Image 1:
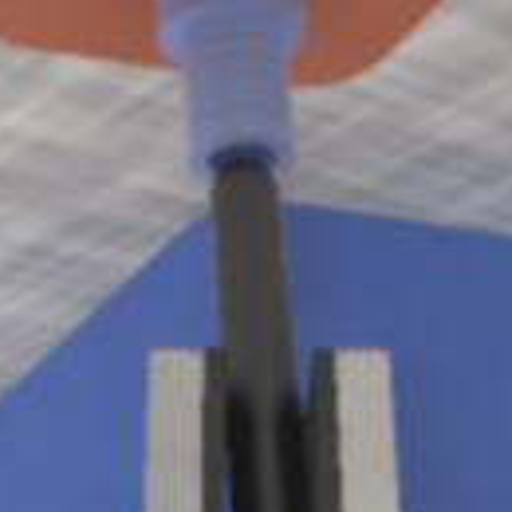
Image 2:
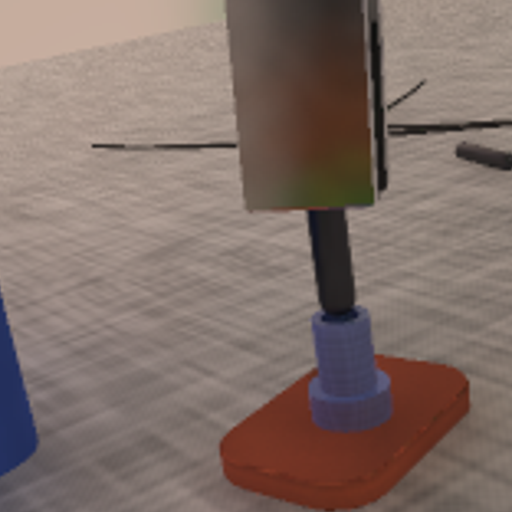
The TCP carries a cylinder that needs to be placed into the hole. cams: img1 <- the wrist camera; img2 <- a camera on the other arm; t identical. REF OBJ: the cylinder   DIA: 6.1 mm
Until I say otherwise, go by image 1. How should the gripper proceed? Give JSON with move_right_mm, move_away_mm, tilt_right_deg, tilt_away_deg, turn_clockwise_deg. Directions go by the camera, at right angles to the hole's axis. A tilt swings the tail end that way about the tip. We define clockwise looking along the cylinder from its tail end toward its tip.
{"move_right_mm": 0.0, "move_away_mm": -0.1, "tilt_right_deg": 0, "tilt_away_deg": 0, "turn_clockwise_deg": 0}
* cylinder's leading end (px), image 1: (242, 161)
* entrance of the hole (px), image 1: (242, 159)
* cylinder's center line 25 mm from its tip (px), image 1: (266, 465)
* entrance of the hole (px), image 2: (339, 315)
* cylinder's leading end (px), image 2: (339, 314)
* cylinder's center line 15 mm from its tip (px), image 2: (327, 225)
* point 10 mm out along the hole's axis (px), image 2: (332, 256)
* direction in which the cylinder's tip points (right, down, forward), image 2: [0.17, 0.93, 0.34]
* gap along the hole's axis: 0.02 cm
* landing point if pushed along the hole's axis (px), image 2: (339, 315)
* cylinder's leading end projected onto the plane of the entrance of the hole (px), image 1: (242, 160)
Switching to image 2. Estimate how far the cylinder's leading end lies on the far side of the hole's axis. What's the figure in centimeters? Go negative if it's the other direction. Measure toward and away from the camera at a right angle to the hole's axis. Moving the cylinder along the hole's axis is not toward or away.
0.00
